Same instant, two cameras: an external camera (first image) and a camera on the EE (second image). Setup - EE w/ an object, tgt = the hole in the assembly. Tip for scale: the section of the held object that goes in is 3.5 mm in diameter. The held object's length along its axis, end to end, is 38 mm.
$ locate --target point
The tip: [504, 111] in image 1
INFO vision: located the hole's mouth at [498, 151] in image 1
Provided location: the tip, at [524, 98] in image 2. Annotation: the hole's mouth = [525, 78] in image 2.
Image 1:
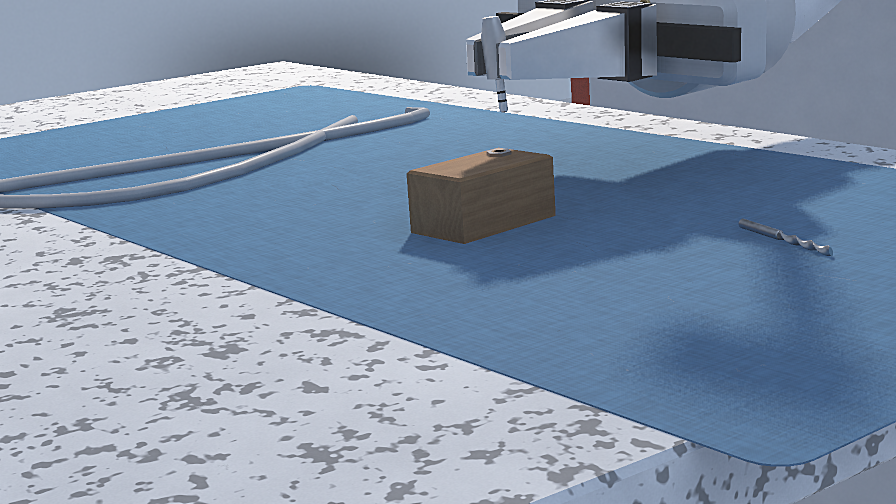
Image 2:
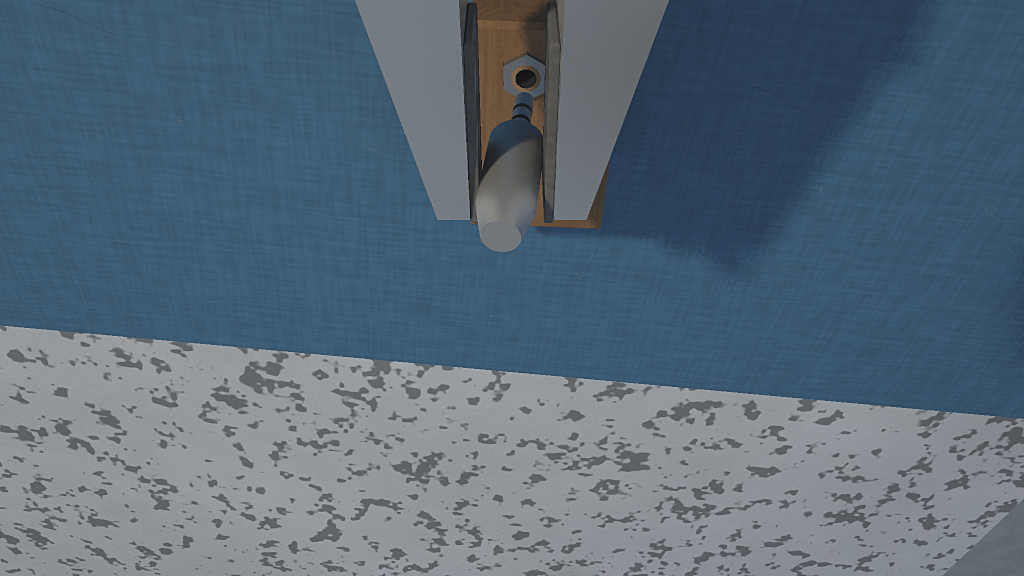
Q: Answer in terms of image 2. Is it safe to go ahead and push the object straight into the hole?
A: No. Swing the object's tail end 5° to the right, pivoting on its tip. Move the object 4.5 mm further from the camera. Then guide it straight in.

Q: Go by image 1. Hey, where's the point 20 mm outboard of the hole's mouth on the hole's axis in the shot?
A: [496, 101]

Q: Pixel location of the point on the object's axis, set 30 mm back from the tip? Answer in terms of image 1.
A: [493, 37]

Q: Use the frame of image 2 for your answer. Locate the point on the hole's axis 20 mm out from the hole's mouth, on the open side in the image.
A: [524, 134]

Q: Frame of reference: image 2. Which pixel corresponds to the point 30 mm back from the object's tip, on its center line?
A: [506, 202]

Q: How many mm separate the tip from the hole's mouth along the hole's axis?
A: 15.1 mm

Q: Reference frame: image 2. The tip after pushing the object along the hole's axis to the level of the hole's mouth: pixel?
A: [525, 58]

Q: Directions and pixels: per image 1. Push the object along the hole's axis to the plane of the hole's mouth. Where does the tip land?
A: [506, 148]
